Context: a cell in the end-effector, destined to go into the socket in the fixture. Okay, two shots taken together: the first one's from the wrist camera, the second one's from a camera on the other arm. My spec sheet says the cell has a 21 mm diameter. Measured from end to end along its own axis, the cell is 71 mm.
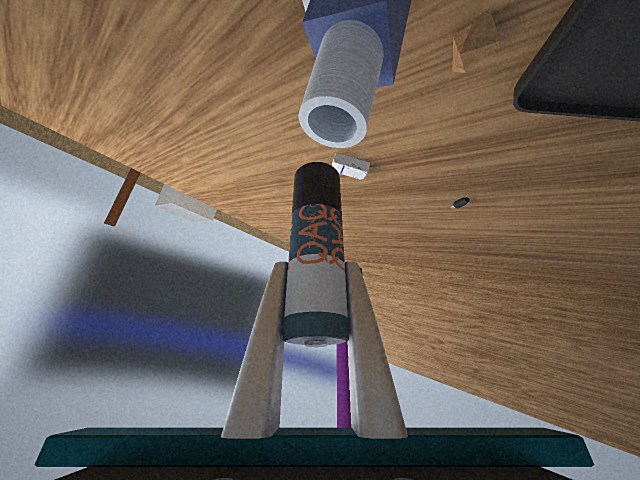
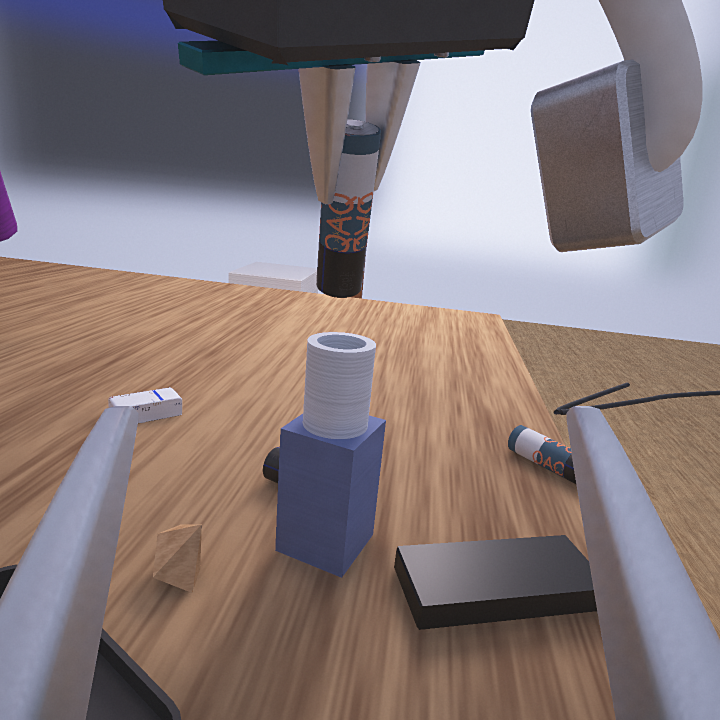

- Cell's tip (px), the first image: x=317, y=178
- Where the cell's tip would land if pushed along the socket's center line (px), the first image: x=329, y=133
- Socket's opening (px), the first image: x=332, y=125
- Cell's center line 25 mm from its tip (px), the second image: x=343, y=236
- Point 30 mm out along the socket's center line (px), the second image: x=346, y=278
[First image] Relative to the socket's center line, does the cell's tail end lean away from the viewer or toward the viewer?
Toward
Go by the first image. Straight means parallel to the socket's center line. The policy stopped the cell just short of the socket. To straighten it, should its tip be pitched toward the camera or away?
Its tip should be pitched toward the camera.
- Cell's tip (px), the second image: x=338, y=286
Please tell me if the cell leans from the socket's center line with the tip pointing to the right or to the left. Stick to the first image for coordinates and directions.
Left
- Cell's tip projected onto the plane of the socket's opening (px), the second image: x=335, y=338
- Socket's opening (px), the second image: x=341, y=341
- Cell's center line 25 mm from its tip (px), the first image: x=316, y=223
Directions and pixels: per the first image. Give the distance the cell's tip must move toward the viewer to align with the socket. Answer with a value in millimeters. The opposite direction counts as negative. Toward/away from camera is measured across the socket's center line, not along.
5.9
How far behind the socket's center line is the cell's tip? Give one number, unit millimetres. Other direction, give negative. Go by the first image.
5.9
